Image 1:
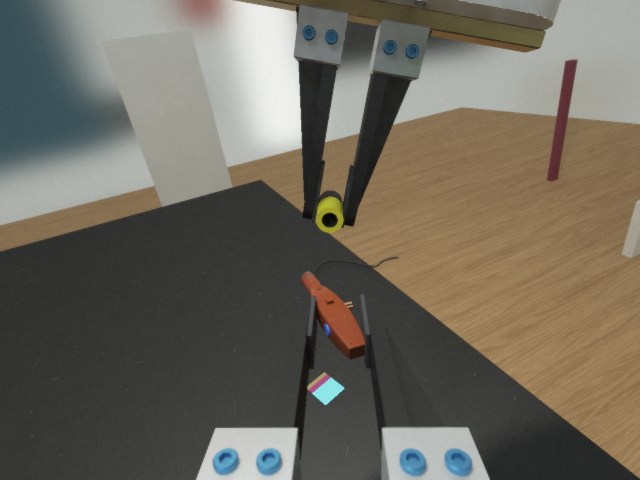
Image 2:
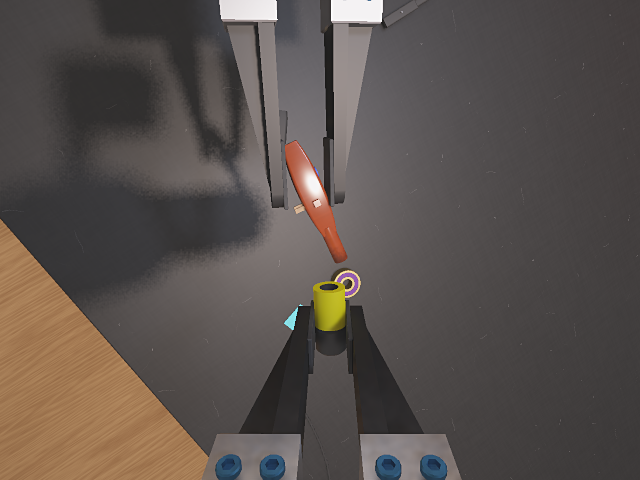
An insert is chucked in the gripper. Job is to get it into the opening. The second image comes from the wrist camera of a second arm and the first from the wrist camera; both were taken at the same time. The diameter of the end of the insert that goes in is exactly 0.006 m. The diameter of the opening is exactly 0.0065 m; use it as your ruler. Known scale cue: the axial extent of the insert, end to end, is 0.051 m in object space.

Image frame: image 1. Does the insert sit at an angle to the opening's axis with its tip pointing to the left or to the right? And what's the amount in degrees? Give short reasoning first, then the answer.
Tip at (307, 277)
50 mm back along its center line: (356, 349)
If it were straight, that would be at (296, 361)
The difference has a component of 59.2 px to the right
At about 3.24 px/mm, that's 59.2 / 3.24 = 18.3 mm
Its rear end leans asin(18.3 / 50) = 21° that way, so its tip points to the left
So: 21 deg left
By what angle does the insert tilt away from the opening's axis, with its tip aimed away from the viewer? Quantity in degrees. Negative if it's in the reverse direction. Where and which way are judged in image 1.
4
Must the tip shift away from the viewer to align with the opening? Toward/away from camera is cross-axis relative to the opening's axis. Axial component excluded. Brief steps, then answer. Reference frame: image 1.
Image 1: tip at (307, 277), opening at (329, 220)
Image 2: tip at (341, 259), opening at (328, 287)
Let g be the gap along the axis, d the offset away from image 1's camera, and s the offset to the right in image 1
s ≈ -7.1 mm
In image 1 it looks 24.8 mm out along the axis: 0.37 g + 0.93 d + 0.06 s = 24.8
In image 2 it looks 11.1 mm out along the axis: 0.93 g + 0.37 d - 0.02 s = 11.1
Solving: g = 1.2 mm, d = 26.7 mm
So: no
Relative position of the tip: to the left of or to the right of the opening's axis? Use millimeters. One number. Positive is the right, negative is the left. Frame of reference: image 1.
-7.1
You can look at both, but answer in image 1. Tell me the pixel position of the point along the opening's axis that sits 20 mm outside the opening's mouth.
(329, 241)
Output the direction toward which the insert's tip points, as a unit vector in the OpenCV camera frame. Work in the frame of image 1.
[-0.34, -0.36, 0.87]
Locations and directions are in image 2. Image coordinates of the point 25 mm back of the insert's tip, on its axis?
(317, 205)
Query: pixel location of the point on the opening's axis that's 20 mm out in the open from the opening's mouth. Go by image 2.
(326, 230)
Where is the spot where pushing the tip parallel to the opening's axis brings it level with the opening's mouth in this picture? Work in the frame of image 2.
(341, 262)
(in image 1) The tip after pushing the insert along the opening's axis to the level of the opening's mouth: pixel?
(307, 276)
